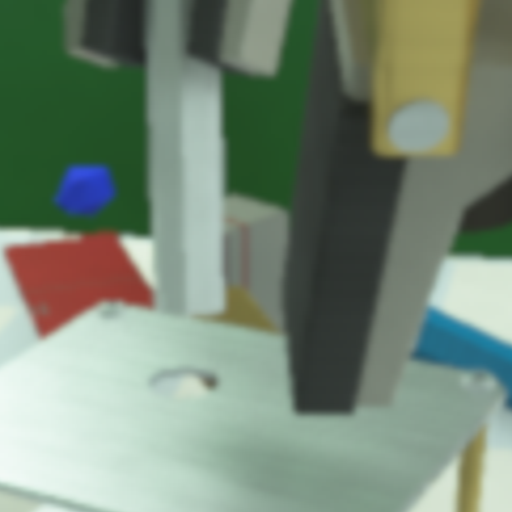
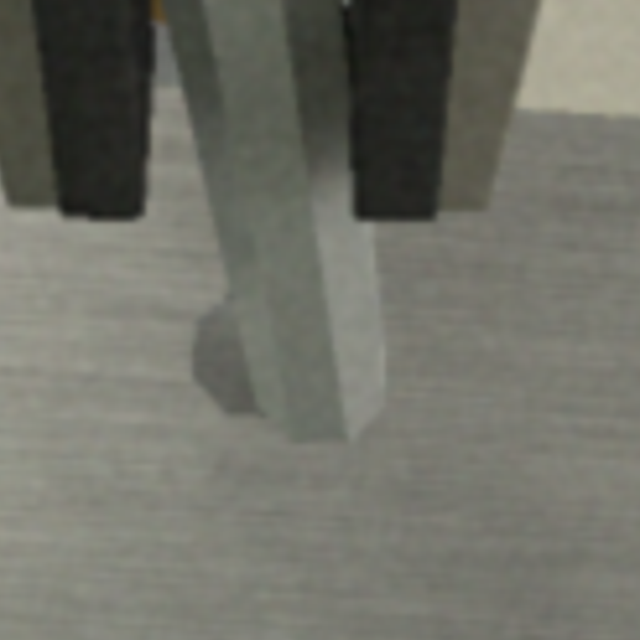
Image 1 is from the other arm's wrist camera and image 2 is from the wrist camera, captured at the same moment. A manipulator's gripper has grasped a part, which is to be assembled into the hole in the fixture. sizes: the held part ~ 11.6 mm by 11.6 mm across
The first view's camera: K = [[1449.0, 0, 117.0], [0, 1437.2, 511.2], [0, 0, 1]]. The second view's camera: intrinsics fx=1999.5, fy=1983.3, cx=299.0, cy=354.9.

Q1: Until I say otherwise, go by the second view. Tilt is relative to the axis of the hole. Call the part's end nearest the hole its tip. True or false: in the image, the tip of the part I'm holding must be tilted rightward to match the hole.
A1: False
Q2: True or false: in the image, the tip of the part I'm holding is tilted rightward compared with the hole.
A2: True
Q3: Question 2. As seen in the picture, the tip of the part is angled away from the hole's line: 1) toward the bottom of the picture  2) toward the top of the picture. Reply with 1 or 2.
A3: 1
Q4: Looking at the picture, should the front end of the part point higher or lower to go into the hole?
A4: higher
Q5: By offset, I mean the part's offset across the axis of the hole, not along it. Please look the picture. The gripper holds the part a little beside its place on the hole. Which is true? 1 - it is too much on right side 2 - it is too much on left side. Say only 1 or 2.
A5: 1
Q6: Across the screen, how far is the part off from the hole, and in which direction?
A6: 6 mm to the right
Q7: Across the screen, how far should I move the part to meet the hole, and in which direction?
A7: 6 mm to the left
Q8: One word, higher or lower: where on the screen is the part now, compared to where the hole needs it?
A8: lower
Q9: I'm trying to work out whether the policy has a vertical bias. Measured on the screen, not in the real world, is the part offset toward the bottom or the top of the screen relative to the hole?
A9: Bottom
